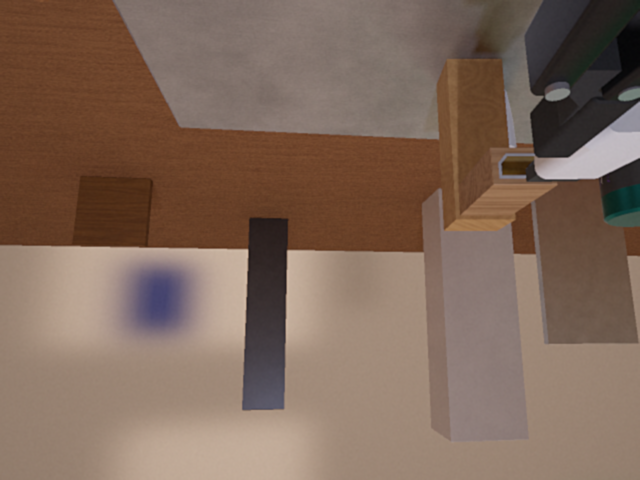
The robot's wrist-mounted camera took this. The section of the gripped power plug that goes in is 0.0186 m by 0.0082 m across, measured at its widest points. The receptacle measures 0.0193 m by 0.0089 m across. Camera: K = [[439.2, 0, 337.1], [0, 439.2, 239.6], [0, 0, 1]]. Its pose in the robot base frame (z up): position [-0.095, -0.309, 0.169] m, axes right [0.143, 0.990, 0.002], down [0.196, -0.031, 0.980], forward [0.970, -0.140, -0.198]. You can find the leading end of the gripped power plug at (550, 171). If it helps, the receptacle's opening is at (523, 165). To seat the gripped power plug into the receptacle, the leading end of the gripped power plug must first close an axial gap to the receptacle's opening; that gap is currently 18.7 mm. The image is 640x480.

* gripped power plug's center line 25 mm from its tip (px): (584, 149)
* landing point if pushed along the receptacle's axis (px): (529, 187)
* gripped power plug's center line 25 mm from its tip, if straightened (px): (587, 144)
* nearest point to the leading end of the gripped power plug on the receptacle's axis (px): (544, 147)
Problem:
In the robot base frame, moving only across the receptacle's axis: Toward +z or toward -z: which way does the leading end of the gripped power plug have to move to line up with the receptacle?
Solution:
-z
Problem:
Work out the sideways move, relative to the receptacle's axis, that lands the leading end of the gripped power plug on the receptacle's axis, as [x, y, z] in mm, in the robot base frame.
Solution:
[-0.2, -1.4, -9.4]
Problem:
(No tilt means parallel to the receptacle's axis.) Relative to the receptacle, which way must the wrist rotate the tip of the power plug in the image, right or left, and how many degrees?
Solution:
Left, 3 degrees
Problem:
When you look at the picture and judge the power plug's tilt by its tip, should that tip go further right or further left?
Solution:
The tip should go further left.
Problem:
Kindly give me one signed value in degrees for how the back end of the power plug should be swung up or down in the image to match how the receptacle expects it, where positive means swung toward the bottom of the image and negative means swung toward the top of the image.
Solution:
-4°
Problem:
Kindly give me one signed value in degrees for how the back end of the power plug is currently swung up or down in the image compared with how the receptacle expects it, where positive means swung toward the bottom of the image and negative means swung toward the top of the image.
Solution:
+4°
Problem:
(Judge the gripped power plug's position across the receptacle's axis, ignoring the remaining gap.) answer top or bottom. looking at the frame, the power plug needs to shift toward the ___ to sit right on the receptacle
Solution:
top
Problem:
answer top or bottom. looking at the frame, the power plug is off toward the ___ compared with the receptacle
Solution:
bottom
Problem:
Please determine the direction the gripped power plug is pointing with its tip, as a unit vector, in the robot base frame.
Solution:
[0.99, -0.10, -0.08]
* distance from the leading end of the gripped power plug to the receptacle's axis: 0.010 m
